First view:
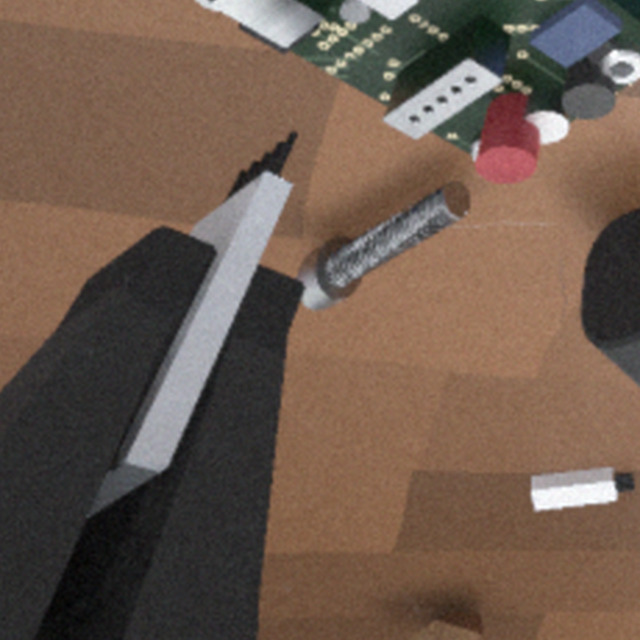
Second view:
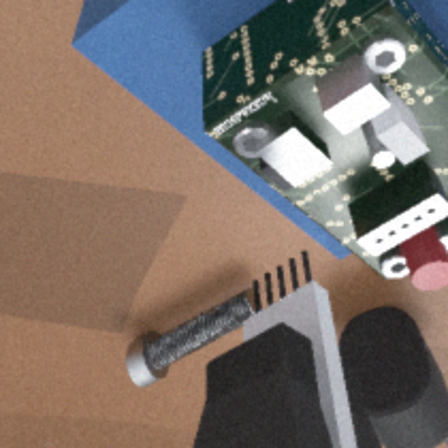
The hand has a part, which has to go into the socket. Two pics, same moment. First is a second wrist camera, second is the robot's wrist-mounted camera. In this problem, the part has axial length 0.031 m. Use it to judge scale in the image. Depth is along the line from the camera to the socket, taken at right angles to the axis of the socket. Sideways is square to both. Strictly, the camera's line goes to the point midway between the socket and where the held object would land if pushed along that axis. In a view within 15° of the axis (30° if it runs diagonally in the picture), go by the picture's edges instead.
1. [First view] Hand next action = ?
Turn the part 2.1 degrees clockwise, as seen from its back end. Move the part 16.9 mm to the right and 12.9 mm toward the viewer. Then guide it straight in.

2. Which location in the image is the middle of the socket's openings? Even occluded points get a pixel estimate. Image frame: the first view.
(441, 100)

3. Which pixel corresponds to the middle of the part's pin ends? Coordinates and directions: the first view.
(268, 153)

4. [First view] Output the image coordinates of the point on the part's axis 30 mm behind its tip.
(110, 476)

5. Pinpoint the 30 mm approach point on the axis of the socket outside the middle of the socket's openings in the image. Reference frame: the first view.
(356, 393)

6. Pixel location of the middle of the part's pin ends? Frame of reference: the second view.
(279, 267)

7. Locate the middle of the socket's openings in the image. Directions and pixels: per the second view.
(405, 226)

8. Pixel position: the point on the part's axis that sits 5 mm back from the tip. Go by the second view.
(283, 298)

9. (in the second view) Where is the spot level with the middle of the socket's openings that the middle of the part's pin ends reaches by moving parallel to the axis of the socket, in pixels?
(277, 254)

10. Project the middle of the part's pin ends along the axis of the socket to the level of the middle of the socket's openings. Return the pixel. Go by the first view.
(276, 137)
